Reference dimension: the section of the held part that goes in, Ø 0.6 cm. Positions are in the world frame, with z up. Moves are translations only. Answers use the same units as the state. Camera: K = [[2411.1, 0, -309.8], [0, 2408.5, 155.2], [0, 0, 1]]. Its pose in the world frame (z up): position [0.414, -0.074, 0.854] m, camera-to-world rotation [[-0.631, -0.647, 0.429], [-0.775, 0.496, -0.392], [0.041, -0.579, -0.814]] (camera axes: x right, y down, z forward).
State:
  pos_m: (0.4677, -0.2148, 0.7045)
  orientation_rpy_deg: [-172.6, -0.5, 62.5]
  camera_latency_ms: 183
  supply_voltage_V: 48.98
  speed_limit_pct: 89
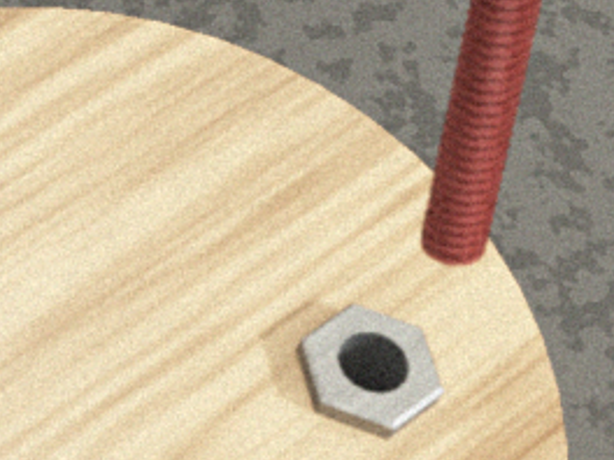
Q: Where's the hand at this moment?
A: (0.4677, -0.2148, 0.7045)

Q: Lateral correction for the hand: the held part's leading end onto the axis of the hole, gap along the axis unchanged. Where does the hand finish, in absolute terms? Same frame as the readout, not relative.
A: (0.4694, -0.2156, 0.7045)

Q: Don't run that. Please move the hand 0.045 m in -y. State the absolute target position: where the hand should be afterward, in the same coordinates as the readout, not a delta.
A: (0.4677, -0.2598, 0.7045)
